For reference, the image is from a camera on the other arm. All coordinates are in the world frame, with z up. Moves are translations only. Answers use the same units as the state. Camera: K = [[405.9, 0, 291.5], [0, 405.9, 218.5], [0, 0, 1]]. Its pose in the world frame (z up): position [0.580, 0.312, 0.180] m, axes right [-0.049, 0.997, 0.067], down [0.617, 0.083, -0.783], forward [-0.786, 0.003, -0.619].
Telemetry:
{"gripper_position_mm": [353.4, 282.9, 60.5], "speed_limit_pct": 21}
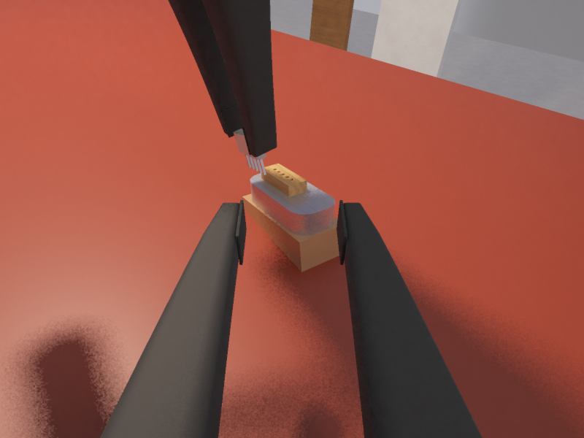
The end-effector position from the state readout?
[353.4, 282.9, 60.5]
